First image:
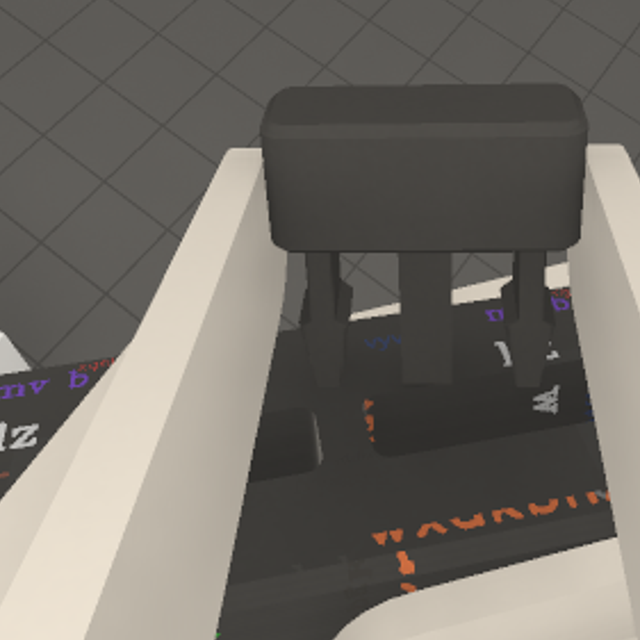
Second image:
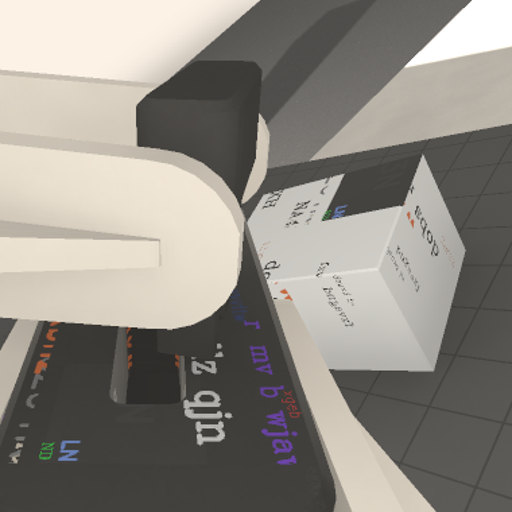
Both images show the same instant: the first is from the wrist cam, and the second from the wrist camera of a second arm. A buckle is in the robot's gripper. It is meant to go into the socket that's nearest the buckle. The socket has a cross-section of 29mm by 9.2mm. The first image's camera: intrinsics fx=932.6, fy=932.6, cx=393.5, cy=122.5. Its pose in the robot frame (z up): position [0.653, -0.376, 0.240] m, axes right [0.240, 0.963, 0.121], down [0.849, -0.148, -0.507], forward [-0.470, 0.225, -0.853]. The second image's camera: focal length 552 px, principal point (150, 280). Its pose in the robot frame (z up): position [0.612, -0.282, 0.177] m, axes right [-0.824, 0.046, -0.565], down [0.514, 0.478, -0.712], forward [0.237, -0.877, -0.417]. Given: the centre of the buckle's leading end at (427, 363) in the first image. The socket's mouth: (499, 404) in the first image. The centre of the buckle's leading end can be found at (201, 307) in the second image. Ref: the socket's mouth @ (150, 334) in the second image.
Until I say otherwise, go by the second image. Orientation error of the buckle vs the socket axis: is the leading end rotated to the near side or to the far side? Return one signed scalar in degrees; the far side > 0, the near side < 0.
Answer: 0
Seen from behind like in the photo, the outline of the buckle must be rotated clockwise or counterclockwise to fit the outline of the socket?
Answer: counterclockwise
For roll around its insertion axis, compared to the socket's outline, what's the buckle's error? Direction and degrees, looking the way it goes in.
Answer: Clockwise 14°
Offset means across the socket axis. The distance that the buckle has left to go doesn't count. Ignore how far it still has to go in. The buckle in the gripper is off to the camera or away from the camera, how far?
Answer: Away from the camera, 6 mm.
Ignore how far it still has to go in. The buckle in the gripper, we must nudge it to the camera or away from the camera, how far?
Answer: To the camera, 6 mm.
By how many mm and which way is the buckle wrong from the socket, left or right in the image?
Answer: 7 mm right
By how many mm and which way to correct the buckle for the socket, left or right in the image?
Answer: 7 mm left
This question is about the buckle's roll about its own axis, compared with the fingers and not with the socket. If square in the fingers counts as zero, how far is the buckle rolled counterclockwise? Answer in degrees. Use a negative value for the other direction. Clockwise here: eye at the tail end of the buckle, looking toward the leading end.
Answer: 0
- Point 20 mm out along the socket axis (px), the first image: (504, 250)
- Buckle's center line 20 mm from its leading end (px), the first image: (424, 214)
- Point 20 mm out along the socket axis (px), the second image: (147, 199)
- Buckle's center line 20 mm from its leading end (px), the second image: (205, 178)
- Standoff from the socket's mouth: 0 mm
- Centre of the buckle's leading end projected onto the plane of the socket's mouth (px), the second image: (201, 310)
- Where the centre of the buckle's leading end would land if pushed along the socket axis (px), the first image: (427, 366)
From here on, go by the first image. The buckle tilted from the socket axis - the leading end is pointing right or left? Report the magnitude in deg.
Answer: 0°
